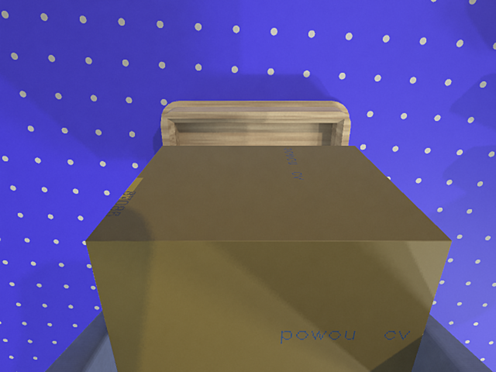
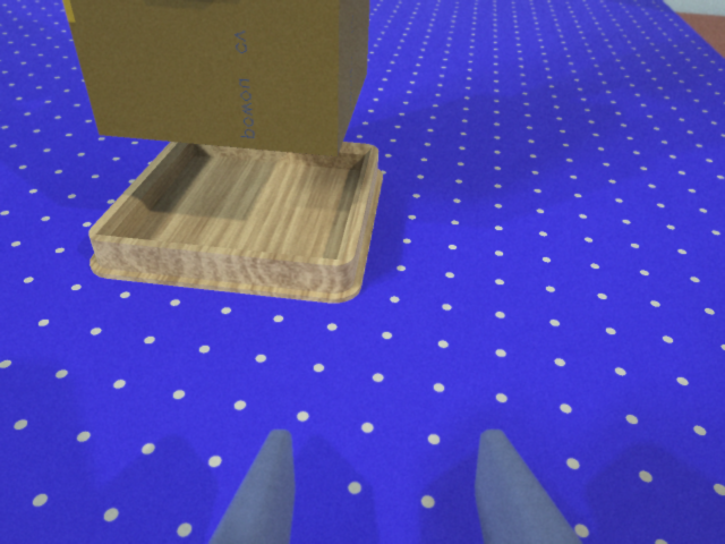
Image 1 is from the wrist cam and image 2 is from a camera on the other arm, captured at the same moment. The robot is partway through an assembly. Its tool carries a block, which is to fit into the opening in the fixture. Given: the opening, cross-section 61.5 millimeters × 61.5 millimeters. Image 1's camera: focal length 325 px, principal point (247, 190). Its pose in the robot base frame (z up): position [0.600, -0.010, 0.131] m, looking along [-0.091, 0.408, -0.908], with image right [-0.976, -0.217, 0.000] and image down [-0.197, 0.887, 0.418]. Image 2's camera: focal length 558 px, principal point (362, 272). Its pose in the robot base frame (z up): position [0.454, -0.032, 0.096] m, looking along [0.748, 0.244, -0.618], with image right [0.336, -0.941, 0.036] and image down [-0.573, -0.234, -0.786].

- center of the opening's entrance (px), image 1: (255, 198)
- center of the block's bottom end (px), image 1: (257, 228)
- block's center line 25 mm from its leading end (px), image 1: (260, 277)
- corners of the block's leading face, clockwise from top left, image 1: (162, 145), (354, 145), (333, 294), (179, 294)
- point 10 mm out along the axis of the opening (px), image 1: (255, 209)
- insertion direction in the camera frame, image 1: [0.00, -0.42, 0.91]
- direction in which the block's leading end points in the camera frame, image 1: [0.00, -0.42, 0.91]
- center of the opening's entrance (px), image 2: (252, 185)
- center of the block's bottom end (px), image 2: (250, 100)
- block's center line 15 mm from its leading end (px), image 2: (245, 43)
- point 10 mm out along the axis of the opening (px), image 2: (249, 154)
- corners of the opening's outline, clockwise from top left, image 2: (191, 134), (365, 149), (336, 254), (106, 230)
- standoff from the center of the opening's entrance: 27 mm
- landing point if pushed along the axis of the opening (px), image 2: (258, 186)
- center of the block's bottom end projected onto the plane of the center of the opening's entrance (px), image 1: (255, 194)
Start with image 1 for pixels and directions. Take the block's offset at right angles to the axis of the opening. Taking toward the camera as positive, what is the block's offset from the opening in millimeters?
2 mm
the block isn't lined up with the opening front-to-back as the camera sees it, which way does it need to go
back, away from the camera
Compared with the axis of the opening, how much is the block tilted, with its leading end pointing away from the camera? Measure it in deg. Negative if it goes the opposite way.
0.0
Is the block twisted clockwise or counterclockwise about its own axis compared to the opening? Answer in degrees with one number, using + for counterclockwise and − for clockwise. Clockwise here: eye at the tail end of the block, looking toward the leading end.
0.0
